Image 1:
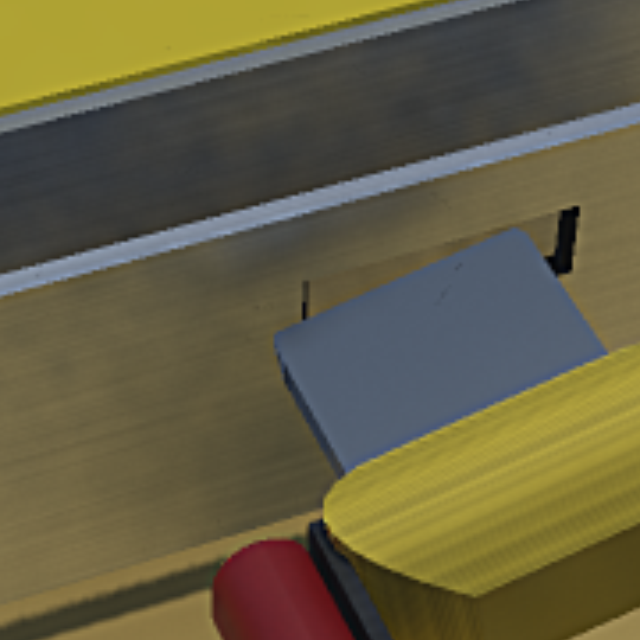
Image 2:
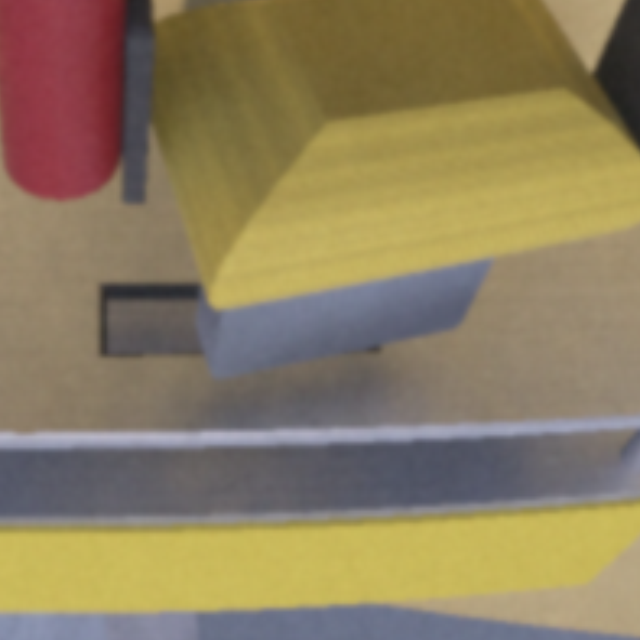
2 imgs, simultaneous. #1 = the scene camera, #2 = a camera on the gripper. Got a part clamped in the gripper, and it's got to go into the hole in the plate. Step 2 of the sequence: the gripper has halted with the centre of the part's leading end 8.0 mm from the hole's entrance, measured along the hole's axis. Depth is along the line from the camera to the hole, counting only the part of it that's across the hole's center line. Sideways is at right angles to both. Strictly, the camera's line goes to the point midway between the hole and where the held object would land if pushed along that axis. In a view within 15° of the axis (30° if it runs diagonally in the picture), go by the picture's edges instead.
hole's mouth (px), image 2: (239,317)
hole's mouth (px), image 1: (441,277)
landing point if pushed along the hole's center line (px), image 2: (319,365)
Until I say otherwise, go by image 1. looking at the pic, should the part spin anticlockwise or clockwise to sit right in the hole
clockwise
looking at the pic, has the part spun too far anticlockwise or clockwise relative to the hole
anticlockwise
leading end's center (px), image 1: (398,298)
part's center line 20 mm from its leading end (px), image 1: (474,420)
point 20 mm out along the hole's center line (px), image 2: (258,219)
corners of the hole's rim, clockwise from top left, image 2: (106,289), (363,287), (373,345), (107,349)
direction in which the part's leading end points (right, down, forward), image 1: [-0.36, -0.72, 0.59]
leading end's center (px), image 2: (330,331)
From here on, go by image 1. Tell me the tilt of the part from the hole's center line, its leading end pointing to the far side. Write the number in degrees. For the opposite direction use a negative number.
0
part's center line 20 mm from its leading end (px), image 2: (363,226)
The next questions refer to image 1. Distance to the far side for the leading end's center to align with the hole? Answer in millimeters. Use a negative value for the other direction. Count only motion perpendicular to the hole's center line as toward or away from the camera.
10.3
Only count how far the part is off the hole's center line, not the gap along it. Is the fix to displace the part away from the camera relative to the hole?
Yes
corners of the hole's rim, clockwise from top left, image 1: (311,286), (571,213), (564,268), (310,340)
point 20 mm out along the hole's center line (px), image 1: (514,392)
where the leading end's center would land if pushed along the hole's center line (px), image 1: (370,252)
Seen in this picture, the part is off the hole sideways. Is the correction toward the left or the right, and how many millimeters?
Toward the right, 5.3 mm
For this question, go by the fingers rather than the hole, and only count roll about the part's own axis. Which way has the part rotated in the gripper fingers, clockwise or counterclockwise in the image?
Counterclockwise
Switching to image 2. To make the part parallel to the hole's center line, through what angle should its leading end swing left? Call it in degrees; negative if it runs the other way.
0
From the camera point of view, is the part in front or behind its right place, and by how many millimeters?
In front, 3.9 mm
